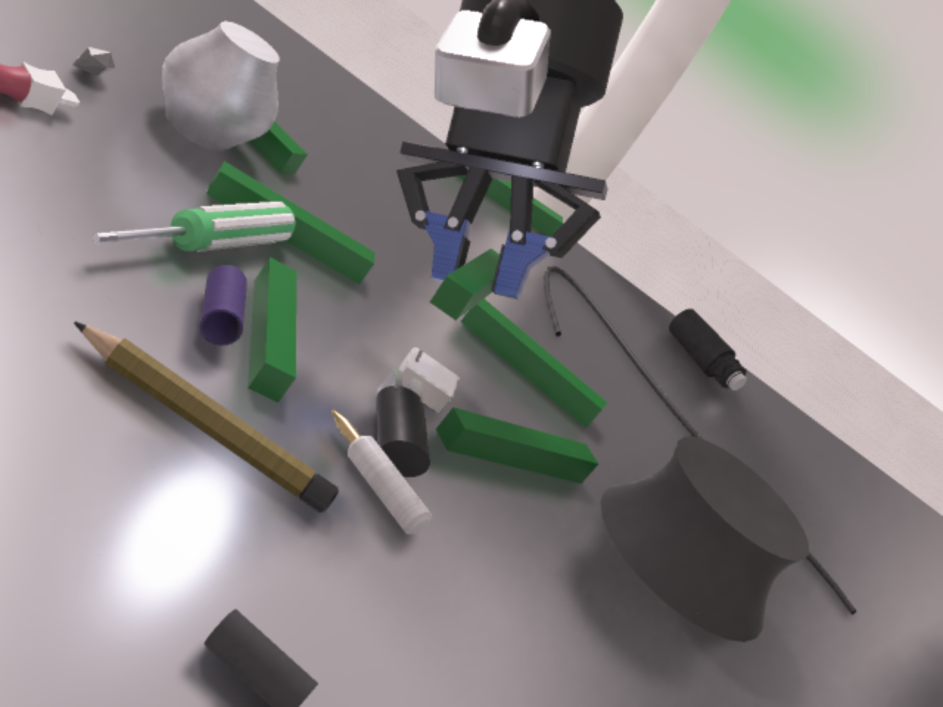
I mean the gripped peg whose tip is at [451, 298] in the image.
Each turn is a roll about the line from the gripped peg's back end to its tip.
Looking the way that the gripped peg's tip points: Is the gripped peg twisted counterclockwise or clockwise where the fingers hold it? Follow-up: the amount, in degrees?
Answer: 23 degrees counterclockwise
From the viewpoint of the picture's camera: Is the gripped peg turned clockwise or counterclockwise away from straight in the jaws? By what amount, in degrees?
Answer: 23 degrees clockwise
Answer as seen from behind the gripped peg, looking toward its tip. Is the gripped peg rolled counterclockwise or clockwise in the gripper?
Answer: Counterclockwise
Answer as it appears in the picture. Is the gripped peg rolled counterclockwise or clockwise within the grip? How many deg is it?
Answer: 23 degrees clockwise
